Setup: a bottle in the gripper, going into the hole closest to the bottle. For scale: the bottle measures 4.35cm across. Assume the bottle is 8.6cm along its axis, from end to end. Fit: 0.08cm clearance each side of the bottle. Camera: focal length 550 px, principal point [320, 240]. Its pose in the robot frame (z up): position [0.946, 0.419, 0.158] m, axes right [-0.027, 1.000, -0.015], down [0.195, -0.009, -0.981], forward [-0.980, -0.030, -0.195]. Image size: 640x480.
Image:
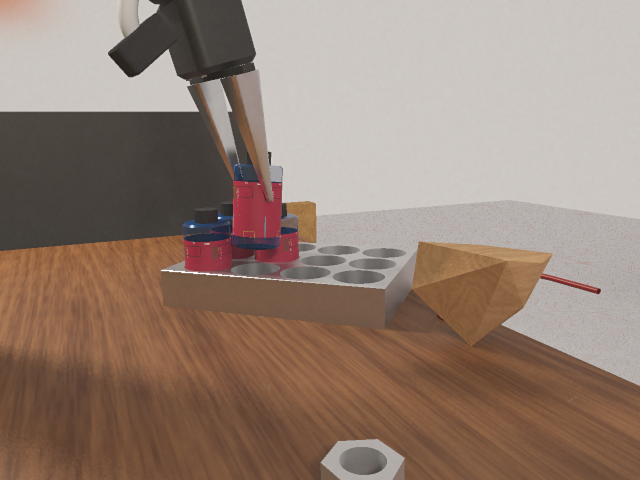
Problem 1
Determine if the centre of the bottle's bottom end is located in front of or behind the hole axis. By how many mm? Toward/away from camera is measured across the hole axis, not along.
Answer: Unclear from this view: probably between 3.0 mm in front and 13.0 mm behind. A closer look or another angle would help.
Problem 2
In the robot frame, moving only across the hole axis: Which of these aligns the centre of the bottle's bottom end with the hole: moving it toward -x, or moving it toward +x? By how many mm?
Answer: Unclear from this view: probably between 4.0 mm -x and 10.0 mm +x. A closer look or another angle would help.
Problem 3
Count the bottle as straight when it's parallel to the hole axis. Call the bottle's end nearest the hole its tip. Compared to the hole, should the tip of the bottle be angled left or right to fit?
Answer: Right.
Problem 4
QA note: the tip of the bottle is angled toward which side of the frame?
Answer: Left
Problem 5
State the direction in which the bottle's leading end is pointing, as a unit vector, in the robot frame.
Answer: [0.07, -0.06, -1.00]
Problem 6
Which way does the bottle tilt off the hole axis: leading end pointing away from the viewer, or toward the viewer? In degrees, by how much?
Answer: Toward, 3°
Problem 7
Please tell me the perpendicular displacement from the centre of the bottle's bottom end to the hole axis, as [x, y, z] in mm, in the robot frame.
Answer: [0.9, -1.2, 0.0]
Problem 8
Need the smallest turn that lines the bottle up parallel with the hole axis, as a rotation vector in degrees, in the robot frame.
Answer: [3, 4, 0]
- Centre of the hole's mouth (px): [255, 268]
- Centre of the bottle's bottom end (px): [256, 246]
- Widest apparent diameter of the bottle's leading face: 43 px
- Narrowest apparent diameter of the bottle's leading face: 6 px
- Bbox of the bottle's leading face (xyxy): [234, 243, 277, 249]
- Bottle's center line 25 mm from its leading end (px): [257, 219]
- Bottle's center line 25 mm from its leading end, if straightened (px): [255, 219]
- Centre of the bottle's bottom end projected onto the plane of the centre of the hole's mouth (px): [256, 268]
